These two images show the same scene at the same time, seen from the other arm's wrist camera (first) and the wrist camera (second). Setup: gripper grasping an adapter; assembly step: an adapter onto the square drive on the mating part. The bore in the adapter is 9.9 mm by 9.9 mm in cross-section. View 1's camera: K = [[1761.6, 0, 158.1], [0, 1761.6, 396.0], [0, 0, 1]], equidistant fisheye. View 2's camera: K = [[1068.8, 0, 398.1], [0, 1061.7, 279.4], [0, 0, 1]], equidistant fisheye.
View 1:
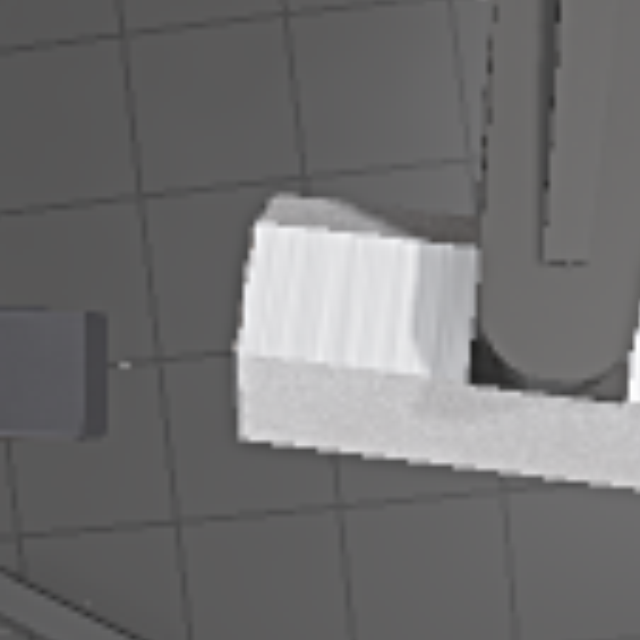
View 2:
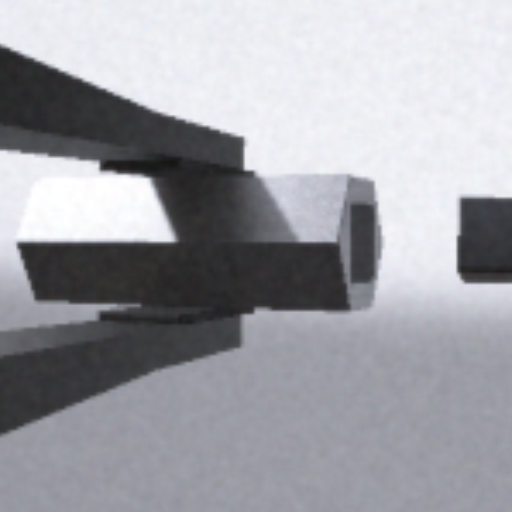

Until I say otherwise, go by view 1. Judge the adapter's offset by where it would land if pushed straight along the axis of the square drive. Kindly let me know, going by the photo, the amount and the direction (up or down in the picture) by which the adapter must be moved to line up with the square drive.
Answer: Down, 5 mm
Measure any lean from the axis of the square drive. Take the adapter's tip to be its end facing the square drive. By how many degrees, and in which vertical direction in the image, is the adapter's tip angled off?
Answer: 6° up
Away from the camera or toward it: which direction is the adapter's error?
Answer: Away from the camera.
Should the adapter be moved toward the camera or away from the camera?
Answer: toward the camera
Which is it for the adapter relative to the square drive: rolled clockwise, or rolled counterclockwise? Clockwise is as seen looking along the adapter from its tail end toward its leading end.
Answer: clockwise
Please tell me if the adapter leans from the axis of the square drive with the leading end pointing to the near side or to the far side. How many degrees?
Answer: 1° to the far side
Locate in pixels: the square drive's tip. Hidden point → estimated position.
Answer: (96, 375)
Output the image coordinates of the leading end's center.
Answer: (254, 314)
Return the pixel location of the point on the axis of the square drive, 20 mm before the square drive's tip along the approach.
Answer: (362, 380)
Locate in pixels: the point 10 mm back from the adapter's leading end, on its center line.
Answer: (386, 329)
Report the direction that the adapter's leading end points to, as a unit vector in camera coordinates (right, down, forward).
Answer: [-0.98, -0.12, 0.17]
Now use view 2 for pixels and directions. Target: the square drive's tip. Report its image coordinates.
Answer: (461, 241)
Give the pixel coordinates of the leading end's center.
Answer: (362, 243)
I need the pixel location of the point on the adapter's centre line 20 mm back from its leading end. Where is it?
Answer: (215, 241)
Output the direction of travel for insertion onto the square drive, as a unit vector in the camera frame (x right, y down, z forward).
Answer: [0.99, 0.02, -0.16]
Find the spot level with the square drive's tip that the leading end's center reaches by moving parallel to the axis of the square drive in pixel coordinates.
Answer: (457, 244)
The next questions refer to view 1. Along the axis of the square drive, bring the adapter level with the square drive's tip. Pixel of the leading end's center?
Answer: (101, 312)
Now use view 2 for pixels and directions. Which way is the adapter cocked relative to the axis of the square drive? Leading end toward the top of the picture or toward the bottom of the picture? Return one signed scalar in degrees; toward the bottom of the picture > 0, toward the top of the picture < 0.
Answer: 0
